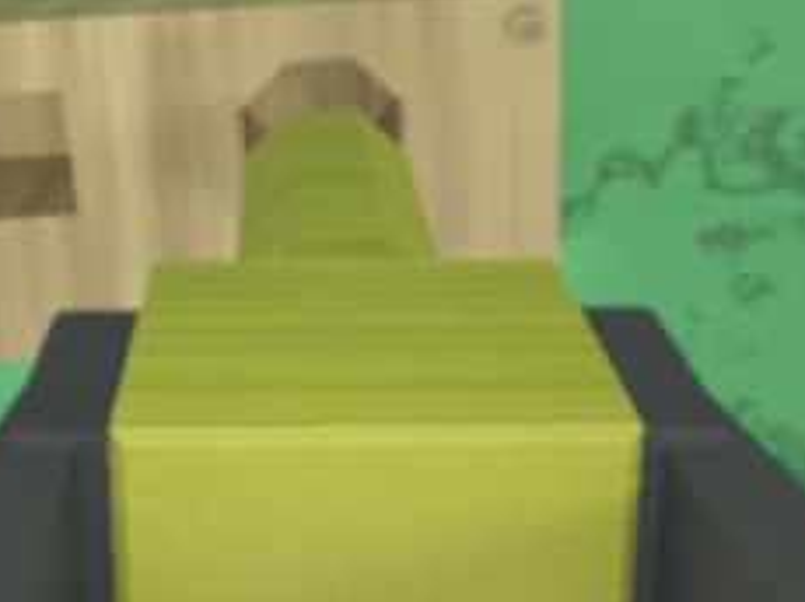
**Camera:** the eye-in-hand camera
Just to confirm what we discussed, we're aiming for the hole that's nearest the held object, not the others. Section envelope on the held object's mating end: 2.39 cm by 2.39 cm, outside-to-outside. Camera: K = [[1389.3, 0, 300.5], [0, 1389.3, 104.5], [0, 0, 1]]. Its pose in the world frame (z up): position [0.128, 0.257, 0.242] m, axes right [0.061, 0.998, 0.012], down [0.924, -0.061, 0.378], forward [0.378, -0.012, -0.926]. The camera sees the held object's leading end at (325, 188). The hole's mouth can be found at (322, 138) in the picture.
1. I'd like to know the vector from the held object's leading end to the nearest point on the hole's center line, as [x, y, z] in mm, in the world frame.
[0.2, 0.0, 0.0]
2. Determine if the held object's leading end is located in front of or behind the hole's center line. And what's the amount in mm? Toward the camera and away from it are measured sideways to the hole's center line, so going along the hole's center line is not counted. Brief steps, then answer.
Leading end at (325, 188), hole at (322, 138)
Gap along the axis ≈ 19.0 mm
Pushed straight in, it lands at (322, 137)
Its miss has a component of 1.2 px toward the viewer
Scale that way ≈ 5.7 px/mm
Offset = 1.2 / 5.7 = 0.2 mm
Answer: In front, 0.2 mm
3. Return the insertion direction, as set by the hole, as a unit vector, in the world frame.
[0.00, 0.00, -1.00]
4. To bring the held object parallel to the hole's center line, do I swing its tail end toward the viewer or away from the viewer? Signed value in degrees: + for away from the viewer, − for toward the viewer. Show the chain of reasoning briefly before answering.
Leading end at (325, 188)
50 mm back along its center line: (339, 321)
If it were straight, that would be at (338, 377)
The difference has a component of 53.1 px toward the viewer
At about 7.53 px/mm, that's 53.1 / 7.53 = 7.1 mm
Its tail end leans asin(7.1 / 50) = 8° that way, so its leading end points away from the viewer
Answer: +8
